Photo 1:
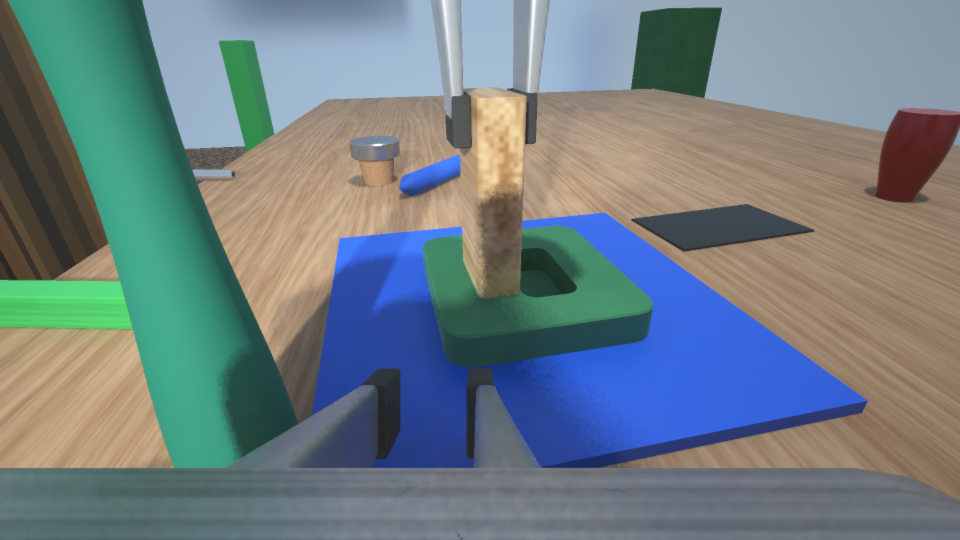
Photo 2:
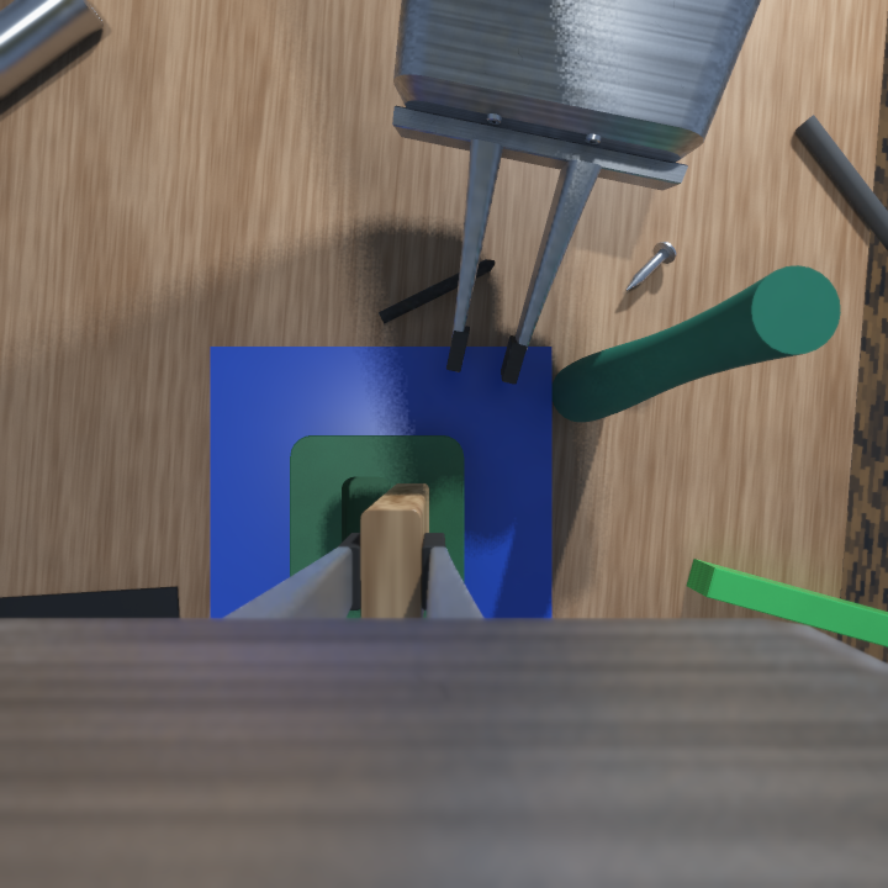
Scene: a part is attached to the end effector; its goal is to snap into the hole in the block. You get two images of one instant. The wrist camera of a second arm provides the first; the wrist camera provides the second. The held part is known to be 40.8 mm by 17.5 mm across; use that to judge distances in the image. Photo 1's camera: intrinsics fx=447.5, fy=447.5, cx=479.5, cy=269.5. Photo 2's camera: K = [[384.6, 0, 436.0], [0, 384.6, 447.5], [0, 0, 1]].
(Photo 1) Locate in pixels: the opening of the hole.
(535, 269)

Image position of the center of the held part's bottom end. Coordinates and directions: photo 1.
(489, 275)

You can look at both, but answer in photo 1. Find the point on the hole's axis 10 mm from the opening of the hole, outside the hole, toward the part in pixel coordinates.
(536, 250)

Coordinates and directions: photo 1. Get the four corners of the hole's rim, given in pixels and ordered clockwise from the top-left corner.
(496, 251), (543, 246), (582, 291), (525, 299)

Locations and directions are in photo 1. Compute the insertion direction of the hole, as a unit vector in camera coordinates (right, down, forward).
[0.02, 0.89, 0.45]

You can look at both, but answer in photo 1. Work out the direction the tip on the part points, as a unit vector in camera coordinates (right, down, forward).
[0.01, 0.90, 0.45]

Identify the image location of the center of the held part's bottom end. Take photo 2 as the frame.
(411, 525)

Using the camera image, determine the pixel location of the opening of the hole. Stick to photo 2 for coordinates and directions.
(366, 525)

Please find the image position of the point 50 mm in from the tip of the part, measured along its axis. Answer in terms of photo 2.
(400, 554)

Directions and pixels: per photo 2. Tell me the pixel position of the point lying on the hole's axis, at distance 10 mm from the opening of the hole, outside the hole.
(362, 530)

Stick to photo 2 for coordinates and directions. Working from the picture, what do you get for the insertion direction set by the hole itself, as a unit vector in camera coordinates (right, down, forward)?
[0.00, 0.00, 1.00]

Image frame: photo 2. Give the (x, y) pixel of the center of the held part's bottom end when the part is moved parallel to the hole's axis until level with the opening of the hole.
(411, 524)

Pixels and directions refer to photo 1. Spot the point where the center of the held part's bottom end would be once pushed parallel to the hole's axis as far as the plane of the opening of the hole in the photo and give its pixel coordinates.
(489, 275)

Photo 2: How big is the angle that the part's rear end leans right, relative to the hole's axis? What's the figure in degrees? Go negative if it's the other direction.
-1

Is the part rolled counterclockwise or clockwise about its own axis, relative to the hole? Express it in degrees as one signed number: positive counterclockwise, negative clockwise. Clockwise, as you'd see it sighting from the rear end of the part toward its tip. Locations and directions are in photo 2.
0

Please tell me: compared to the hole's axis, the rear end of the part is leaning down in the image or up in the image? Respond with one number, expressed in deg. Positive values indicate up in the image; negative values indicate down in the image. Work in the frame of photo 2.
0

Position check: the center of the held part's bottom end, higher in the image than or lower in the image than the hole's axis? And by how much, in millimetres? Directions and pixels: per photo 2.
0 mm
